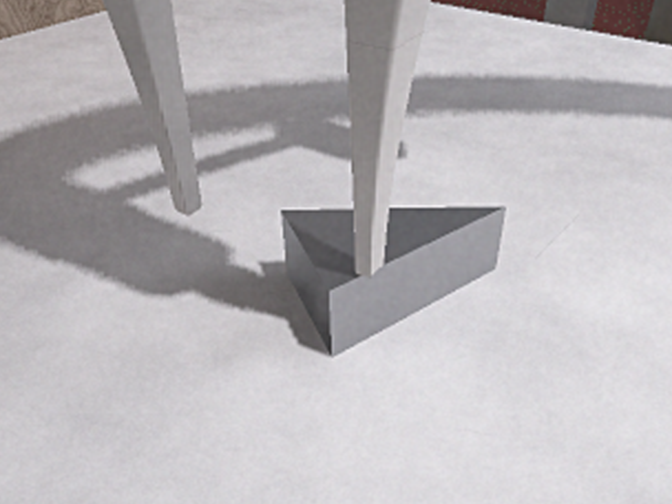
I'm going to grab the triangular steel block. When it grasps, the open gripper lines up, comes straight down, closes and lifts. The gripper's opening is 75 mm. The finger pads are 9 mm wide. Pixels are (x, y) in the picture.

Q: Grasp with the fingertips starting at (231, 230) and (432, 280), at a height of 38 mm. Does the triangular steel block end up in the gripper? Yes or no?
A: No
